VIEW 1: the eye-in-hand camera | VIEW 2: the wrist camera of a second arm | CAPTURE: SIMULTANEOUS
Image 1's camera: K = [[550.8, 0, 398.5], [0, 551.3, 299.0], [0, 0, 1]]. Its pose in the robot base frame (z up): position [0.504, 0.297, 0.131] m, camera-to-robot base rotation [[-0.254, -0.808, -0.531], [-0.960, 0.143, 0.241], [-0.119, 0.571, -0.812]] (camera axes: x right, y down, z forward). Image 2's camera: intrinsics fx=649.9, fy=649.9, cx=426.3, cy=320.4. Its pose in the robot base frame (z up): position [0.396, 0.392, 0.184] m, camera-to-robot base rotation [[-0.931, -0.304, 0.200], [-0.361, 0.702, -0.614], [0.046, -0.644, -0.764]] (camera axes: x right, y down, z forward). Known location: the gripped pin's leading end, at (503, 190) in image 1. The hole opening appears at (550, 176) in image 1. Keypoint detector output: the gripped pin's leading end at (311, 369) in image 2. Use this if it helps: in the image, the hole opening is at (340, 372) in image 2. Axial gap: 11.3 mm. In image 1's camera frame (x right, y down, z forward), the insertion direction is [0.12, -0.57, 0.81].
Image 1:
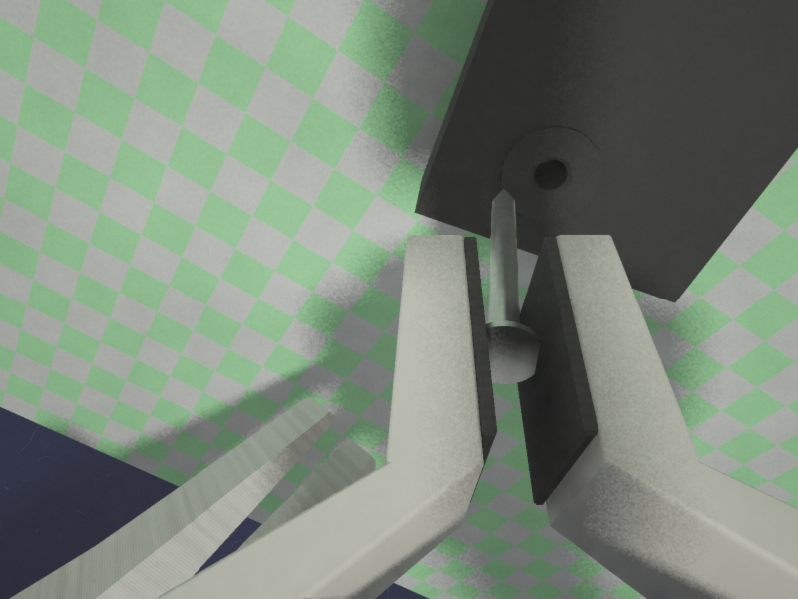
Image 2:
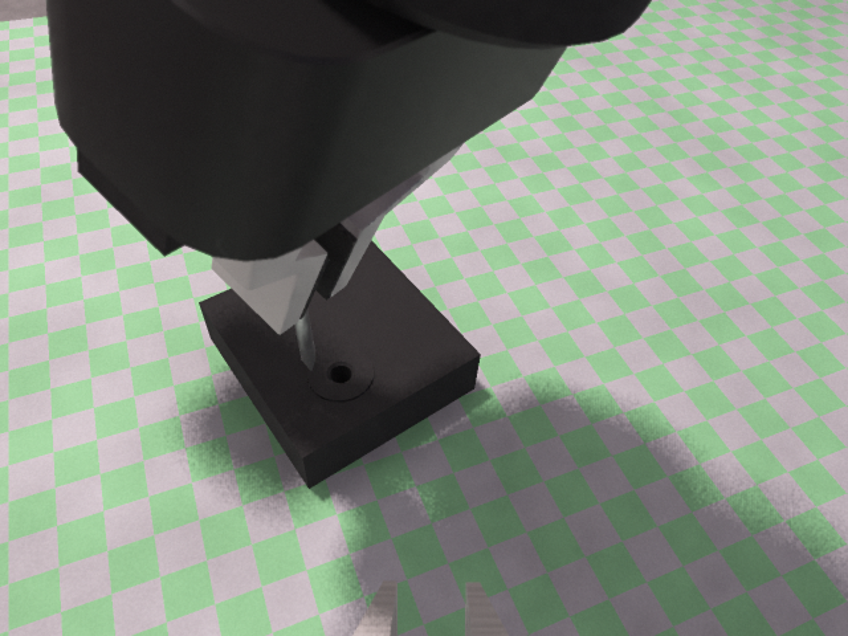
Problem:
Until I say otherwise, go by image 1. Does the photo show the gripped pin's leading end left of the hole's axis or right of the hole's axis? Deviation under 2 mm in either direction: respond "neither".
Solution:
left

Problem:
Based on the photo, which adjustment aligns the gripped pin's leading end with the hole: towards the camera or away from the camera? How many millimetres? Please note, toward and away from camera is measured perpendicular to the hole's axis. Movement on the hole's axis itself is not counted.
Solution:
away, 4.3 mm
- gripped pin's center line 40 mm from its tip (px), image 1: (503, 317)
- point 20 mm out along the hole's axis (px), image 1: (562, 220)
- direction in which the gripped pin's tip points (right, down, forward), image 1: [0.15, -0.57, 0.80]
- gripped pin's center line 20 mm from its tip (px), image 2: (303, 326)
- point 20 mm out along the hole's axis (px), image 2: (336, 331)
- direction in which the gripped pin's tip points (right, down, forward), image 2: [-0.03, 0.62, 0.78]
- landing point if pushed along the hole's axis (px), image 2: (314, 392)
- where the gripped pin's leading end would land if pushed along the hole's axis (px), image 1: (501, 167)

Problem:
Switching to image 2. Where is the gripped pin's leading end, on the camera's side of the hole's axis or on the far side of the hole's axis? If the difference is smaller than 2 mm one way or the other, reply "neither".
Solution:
camera's side

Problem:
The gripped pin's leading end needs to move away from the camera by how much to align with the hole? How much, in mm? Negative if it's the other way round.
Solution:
5.9

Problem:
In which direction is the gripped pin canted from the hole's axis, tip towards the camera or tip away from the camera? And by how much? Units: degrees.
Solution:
away, 2 deg

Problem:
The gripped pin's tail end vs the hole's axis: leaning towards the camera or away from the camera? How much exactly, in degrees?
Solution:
towards, 2 deg
